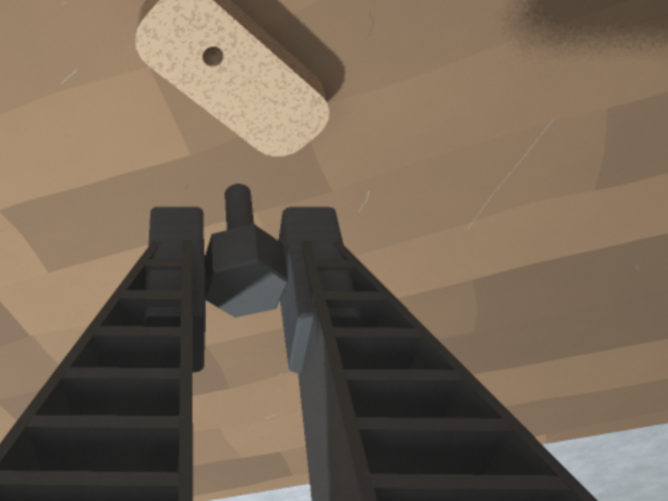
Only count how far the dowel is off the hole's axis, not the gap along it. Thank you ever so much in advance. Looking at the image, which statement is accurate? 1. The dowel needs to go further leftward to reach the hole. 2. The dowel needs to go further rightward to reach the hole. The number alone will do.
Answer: 1

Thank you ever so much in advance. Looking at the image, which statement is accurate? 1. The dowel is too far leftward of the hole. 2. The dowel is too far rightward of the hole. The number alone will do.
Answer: 2

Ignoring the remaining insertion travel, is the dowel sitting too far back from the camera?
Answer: No.

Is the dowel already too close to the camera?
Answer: Yes

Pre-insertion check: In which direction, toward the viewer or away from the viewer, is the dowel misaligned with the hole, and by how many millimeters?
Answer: Toward the viewer, 2.5 mm
